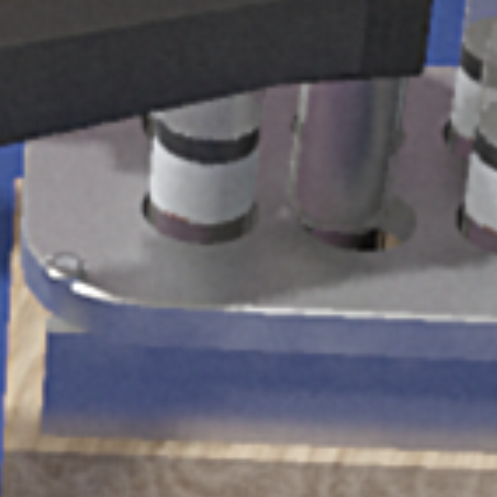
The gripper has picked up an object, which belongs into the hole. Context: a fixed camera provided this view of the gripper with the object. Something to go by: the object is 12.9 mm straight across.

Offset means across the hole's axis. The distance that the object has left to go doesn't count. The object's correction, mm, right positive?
2.7 mm
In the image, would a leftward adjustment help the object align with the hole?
No
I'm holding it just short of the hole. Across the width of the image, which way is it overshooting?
To the left.
